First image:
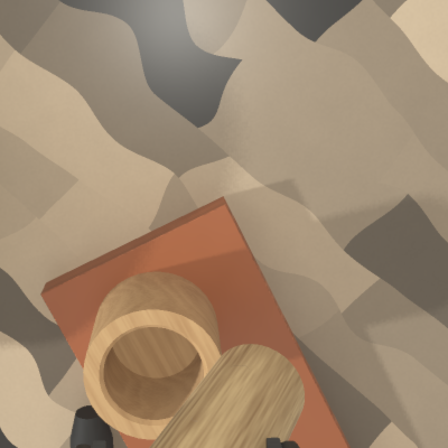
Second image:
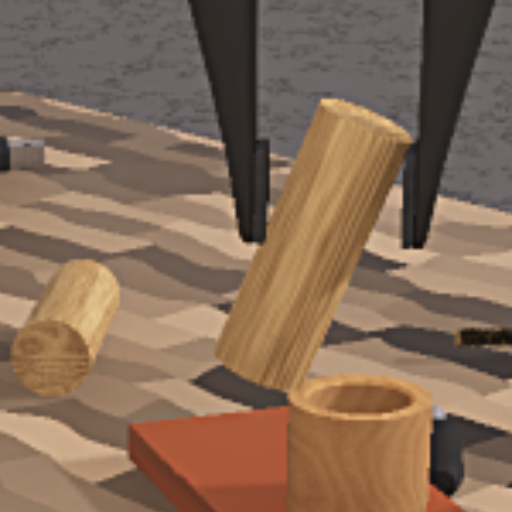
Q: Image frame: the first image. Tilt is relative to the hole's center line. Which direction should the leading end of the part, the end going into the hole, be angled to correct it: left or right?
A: left
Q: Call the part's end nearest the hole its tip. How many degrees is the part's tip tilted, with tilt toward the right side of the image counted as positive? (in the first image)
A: 22°
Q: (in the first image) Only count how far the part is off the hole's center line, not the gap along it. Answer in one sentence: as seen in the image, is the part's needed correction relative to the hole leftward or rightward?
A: Its needed correction is leftward.
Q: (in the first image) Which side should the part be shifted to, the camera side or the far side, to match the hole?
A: The camera side, 2.0 mm.
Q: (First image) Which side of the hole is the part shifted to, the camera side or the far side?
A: The far side, 2.0 mm.
